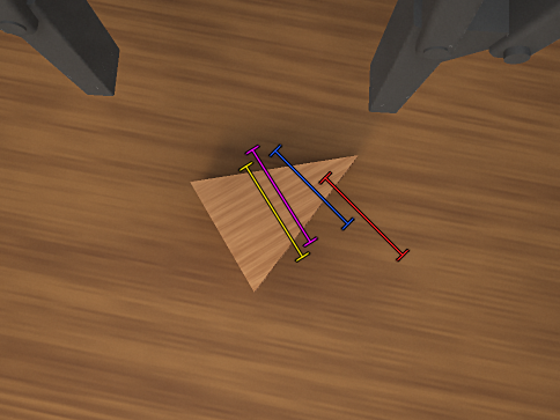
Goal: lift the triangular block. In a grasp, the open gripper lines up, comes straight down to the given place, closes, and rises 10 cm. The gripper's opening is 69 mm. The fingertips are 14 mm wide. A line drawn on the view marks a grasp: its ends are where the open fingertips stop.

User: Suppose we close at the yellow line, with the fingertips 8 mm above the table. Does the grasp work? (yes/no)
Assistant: yes
